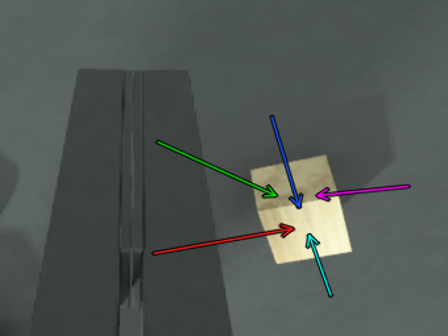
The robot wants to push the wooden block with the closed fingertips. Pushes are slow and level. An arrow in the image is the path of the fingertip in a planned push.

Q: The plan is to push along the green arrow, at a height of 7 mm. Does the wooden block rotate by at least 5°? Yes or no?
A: No

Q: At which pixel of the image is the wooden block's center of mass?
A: (300, 210)

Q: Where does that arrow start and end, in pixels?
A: From (157, 141) to (275, 195)
